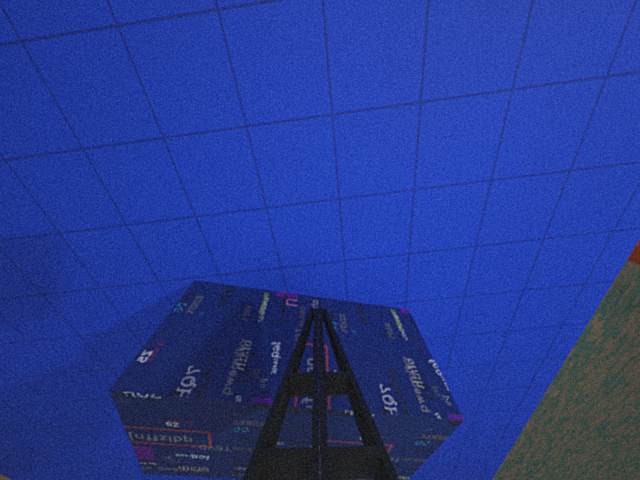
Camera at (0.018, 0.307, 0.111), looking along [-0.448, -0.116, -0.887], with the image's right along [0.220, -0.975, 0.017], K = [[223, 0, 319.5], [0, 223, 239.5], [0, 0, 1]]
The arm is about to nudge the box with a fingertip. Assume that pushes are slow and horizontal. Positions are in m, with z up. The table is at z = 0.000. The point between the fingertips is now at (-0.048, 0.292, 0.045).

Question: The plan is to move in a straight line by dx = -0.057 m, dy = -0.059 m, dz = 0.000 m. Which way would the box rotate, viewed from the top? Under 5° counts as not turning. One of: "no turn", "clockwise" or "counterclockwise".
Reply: clockwise

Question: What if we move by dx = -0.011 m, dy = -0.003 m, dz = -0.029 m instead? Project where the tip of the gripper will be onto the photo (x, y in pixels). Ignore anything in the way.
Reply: (318, 287)

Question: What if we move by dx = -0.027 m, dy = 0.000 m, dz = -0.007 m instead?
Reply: (305, 342)
